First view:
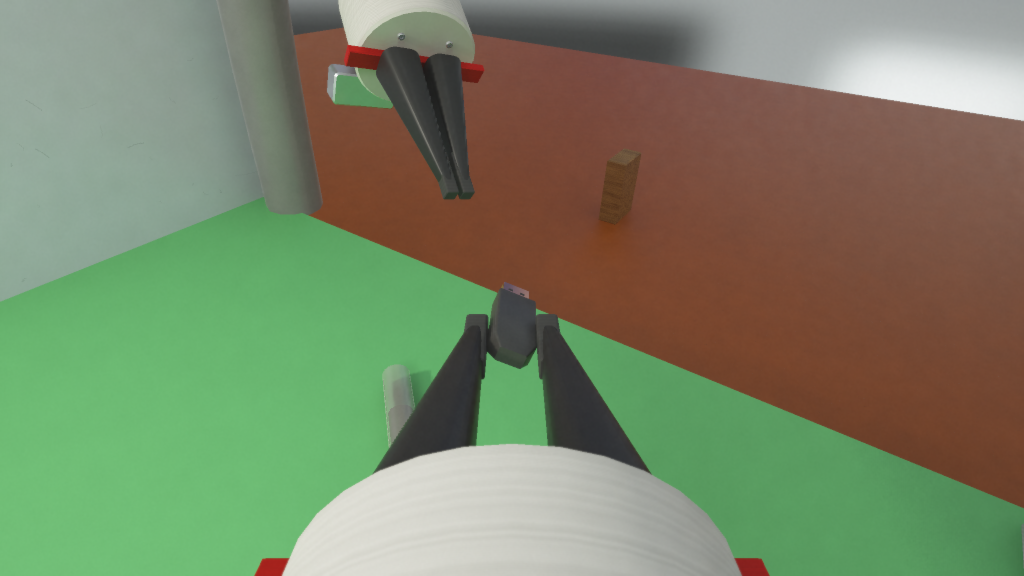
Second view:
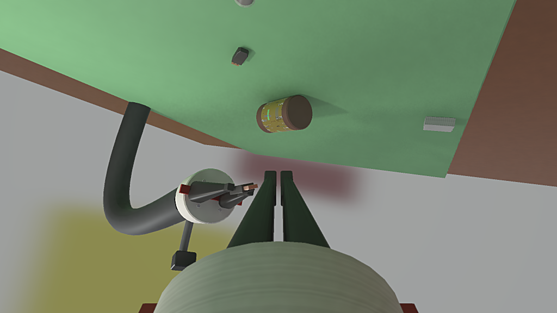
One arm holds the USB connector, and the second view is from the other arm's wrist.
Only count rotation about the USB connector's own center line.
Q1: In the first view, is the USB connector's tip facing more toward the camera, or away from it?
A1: Away
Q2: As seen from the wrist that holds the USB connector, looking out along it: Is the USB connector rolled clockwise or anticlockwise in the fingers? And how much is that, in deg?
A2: 23 degrees clockwise
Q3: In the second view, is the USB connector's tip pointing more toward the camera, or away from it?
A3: Toward
